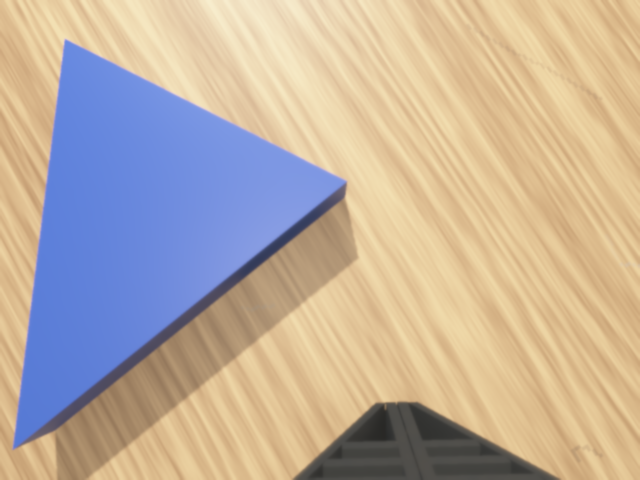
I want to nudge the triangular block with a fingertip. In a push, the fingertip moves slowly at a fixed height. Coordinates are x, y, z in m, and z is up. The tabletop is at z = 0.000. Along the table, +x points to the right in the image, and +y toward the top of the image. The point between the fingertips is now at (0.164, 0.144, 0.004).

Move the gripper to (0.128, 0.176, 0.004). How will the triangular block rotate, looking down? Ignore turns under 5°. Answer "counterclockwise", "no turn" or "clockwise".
no turn

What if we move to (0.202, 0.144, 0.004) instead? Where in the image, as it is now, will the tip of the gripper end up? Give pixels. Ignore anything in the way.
(623, 446)
